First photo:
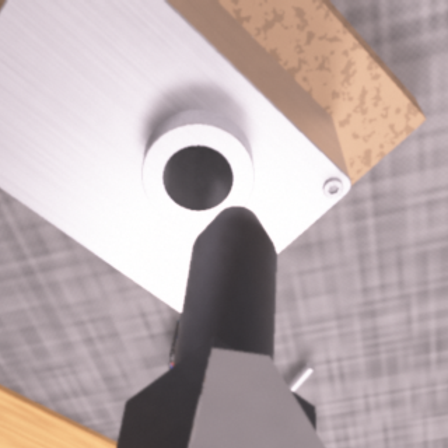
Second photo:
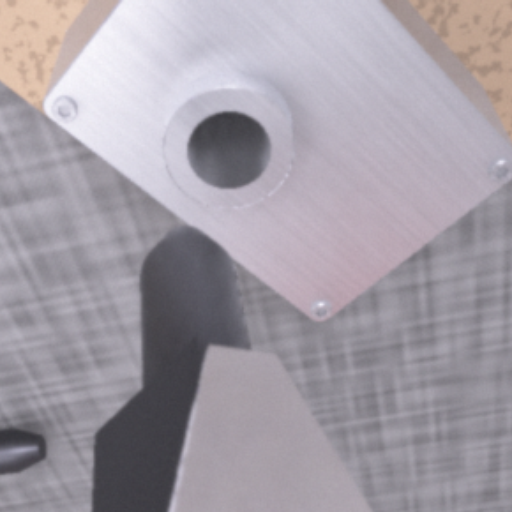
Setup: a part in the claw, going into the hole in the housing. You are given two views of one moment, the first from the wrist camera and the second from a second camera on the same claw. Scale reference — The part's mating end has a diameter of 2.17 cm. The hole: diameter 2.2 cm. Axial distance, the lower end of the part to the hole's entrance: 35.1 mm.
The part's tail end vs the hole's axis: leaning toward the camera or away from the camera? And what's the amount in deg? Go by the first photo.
away, 4°
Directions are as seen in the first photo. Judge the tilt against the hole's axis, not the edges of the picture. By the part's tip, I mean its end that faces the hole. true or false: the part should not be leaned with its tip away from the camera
false
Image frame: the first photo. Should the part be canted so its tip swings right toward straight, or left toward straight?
Left
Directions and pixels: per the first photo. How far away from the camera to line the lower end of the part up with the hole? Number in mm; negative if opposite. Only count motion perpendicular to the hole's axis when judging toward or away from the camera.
5.7
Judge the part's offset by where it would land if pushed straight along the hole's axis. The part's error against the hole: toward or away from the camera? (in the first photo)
Toward
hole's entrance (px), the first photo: [198, 179]
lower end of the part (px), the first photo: [237, 224]
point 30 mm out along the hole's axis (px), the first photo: [196, 233]
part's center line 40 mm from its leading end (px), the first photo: [226, 332]
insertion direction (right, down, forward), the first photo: [0.00, -0.72, 0.69]
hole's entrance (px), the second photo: [229, 151]
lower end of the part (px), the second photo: [184, 248]
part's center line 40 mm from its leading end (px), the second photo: [196, 352]
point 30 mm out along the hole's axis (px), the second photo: [230, 215]
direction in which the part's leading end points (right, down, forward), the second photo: [-0.08, -0.66, 0.74]
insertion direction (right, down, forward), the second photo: [0.00, -0.72, 0.69]
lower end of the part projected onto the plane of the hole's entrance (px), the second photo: [188, 171]
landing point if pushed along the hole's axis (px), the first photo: [233, 161]
